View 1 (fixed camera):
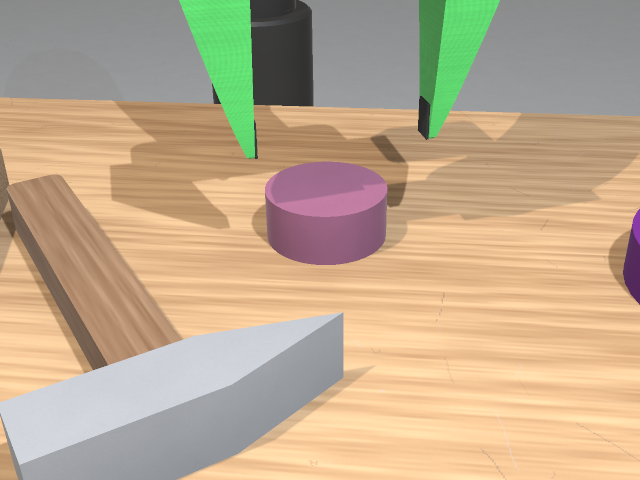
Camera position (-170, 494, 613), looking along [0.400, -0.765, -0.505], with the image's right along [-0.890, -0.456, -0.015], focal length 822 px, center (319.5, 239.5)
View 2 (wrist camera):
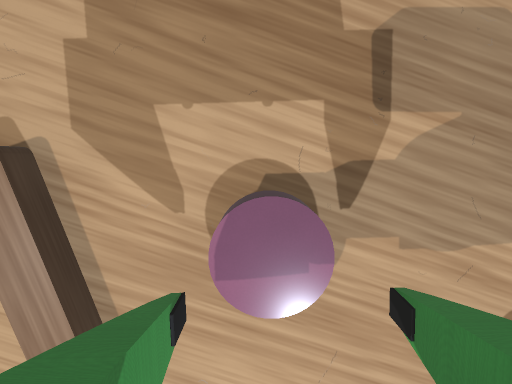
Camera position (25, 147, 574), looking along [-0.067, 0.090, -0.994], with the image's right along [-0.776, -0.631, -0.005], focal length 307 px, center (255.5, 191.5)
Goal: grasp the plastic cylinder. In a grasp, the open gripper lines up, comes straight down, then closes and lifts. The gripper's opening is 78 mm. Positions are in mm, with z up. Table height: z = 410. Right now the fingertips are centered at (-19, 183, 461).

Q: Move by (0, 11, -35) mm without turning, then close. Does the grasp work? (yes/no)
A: yes

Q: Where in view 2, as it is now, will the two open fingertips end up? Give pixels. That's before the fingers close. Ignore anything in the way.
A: (188, 288) and (344, 284)
